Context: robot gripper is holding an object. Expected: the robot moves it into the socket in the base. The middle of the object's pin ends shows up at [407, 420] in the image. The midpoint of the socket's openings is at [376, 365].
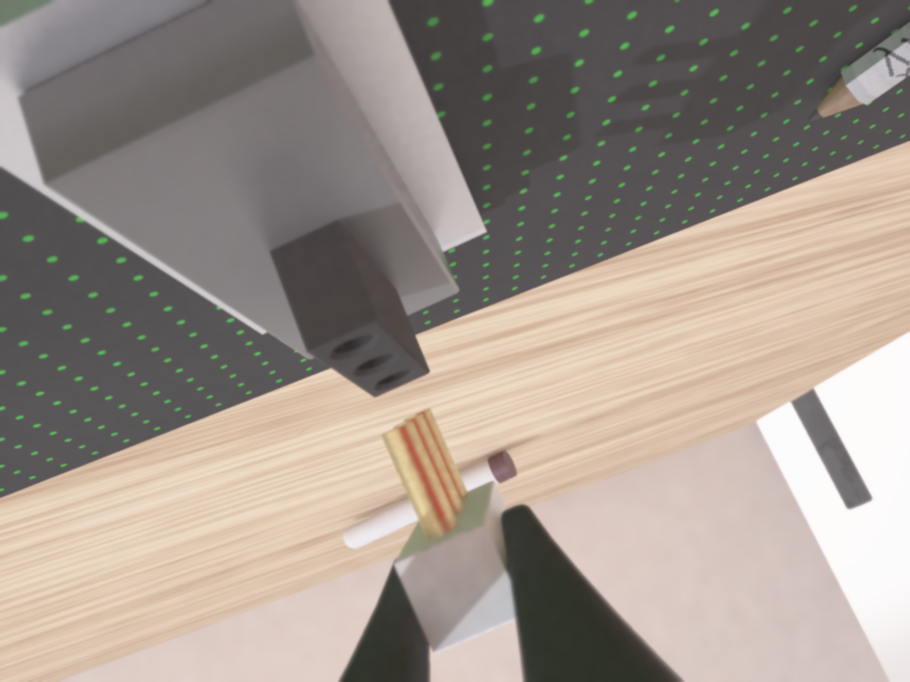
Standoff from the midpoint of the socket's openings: 10.1 mm
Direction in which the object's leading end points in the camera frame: [-0.41, -0.91, 0.03]
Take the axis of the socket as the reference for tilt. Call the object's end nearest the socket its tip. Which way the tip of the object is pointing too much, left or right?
It points too much to the left.
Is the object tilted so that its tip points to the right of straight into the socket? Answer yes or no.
no
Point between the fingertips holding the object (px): [464, 540]
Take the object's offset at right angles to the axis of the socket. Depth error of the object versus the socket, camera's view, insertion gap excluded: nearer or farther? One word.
nearer
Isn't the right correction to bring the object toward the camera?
No
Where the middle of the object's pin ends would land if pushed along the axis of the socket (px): [383, 360]
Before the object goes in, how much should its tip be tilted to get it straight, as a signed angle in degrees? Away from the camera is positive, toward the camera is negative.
+15°
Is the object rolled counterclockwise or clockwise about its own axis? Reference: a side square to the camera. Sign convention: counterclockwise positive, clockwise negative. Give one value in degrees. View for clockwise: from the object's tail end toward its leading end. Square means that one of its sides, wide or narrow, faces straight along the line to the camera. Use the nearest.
9
